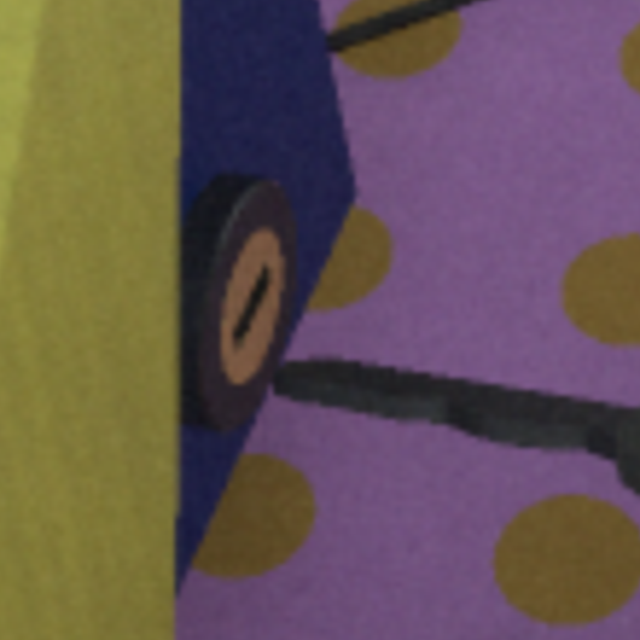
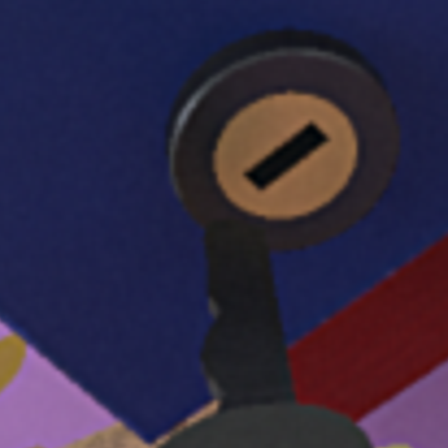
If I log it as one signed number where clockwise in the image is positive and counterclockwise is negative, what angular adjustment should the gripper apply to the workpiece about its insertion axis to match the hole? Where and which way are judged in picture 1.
-31.8°

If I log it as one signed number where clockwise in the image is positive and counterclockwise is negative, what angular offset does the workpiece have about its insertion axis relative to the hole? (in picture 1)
31.8°

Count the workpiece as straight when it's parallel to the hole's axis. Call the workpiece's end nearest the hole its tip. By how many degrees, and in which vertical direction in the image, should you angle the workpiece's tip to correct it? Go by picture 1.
2.2° up

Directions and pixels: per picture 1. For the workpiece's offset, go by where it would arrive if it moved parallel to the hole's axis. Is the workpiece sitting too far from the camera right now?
No

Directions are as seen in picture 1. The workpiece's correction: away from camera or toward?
Away from the camera.

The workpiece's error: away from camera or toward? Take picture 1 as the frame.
Toward the camera.

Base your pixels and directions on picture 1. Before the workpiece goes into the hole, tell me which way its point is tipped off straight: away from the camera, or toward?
Away

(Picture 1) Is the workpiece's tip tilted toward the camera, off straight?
No.

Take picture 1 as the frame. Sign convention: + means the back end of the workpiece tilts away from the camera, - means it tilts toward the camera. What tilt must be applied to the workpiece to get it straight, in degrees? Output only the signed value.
+3.1

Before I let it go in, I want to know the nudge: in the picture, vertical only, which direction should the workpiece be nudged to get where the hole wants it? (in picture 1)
Up

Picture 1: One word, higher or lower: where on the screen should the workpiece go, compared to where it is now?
higher

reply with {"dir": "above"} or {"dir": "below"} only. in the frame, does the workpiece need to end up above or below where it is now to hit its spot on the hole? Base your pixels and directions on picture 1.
{"dir": "above"}
